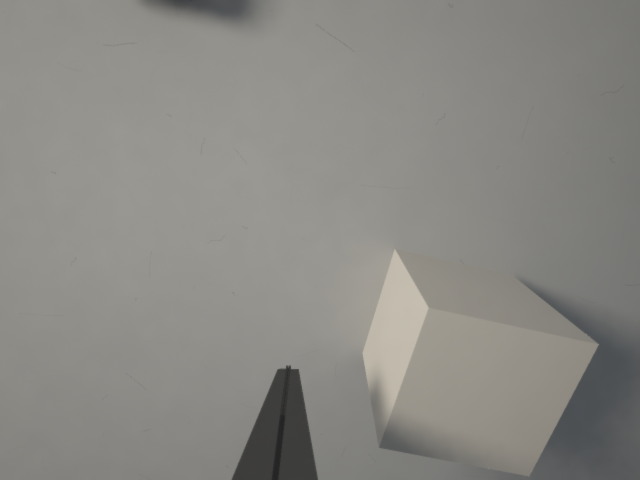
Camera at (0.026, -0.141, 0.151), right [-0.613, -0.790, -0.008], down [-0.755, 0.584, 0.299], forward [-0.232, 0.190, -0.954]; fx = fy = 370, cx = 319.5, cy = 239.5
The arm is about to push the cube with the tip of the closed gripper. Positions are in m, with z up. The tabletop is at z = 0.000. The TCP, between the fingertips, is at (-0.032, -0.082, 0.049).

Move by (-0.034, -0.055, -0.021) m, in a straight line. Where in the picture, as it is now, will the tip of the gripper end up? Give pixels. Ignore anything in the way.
(464, 330)

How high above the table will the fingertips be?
0.028 m

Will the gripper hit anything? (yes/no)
yes
